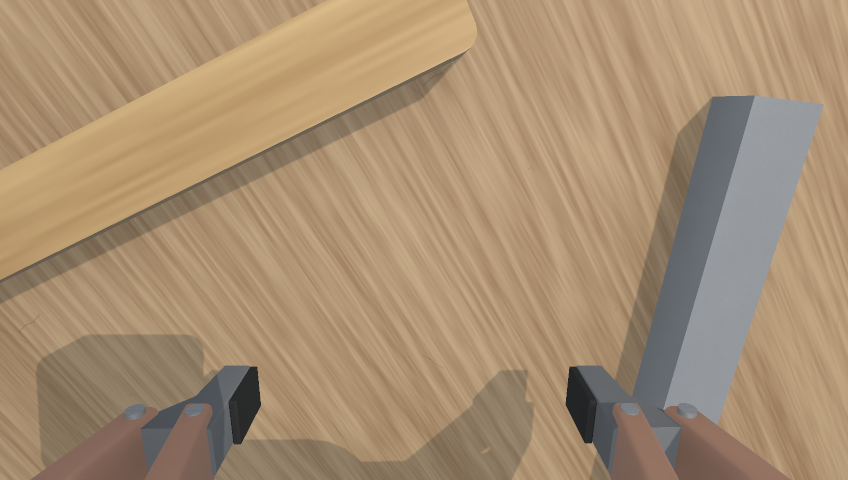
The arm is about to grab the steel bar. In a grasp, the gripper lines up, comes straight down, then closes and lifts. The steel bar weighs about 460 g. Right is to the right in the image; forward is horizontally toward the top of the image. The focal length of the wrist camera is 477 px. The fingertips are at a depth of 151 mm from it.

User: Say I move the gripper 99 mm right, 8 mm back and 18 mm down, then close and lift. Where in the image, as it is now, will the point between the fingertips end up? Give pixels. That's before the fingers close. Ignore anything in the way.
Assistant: (689, 374)

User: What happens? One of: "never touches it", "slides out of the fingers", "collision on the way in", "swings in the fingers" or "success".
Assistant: success
